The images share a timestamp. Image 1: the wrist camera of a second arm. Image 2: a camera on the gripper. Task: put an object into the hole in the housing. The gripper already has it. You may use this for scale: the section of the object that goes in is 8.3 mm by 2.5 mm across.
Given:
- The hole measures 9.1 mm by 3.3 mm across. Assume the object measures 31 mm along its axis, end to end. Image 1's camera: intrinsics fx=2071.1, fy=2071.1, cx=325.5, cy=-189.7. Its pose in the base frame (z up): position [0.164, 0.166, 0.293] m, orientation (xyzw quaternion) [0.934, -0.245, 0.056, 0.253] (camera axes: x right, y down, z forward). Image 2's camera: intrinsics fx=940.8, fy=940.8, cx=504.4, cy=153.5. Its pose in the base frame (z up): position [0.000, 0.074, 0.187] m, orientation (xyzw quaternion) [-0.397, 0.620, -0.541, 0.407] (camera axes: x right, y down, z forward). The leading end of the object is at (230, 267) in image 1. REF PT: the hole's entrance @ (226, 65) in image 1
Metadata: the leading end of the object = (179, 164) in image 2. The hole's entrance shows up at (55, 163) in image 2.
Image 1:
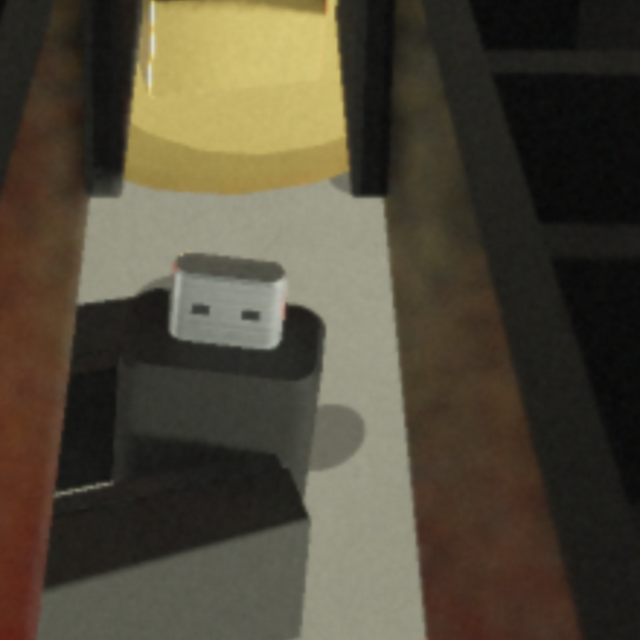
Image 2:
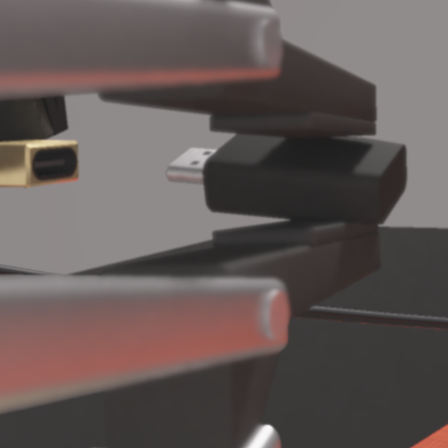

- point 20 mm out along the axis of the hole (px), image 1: (210, 287)
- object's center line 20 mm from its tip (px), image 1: (212, 448)
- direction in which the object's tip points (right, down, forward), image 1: [0.09, -0.82, -0.56]
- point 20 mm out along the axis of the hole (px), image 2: (186, 165)
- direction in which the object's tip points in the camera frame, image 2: [-0.99, -0.08, 0.15]
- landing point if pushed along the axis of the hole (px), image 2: (61, 162)
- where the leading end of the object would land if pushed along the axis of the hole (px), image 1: (246, 64)

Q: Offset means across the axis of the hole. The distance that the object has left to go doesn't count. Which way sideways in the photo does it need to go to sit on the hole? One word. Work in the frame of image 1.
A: left

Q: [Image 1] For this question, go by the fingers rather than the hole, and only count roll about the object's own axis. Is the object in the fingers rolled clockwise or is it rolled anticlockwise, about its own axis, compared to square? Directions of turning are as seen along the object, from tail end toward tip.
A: anticlockwise

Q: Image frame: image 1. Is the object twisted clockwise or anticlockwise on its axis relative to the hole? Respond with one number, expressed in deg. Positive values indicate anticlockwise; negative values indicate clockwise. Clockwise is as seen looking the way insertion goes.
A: 19

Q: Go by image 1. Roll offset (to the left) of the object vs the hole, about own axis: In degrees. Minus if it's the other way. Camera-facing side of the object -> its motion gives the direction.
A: 19

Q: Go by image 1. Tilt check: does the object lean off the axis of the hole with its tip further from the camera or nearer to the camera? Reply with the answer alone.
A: nearer

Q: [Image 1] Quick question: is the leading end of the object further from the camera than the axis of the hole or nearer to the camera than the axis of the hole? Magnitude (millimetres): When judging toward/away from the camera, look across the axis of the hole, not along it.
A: further, 0.3 mm

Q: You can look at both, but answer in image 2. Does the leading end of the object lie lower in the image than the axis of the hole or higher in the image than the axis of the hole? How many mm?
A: higher, 0.2 mm

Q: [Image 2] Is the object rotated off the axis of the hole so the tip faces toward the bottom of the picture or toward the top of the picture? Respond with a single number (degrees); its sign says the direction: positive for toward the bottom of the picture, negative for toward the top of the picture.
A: -4
